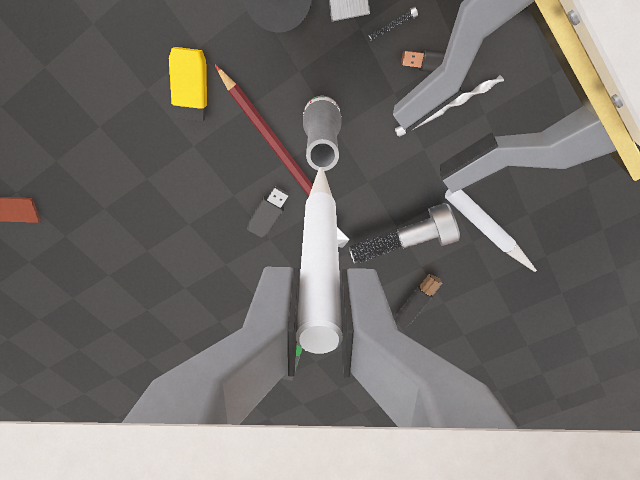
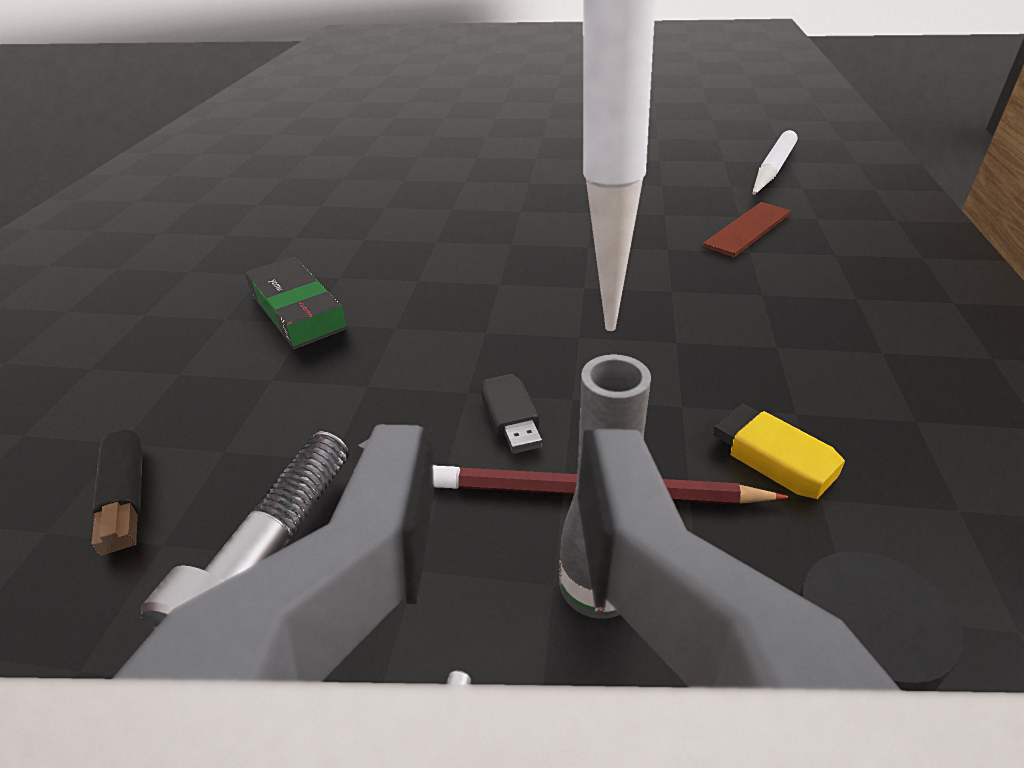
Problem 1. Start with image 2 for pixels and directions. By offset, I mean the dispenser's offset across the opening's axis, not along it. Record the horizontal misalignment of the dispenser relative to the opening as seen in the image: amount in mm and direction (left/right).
2.2 mm left
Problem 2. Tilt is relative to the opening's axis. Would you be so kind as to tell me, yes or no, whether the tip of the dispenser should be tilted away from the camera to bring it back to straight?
Yes
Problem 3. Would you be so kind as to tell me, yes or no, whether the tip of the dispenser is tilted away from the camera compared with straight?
No
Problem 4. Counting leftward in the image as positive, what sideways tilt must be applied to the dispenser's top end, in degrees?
-2°
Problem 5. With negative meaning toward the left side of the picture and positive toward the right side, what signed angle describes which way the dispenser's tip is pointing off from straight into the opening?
+2°
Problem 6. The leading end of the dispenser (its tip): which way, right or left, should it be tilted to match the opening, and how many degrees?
Left, 2°
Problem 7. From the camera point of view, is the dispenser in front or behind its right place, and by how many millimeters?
Behind, 2.2 mm
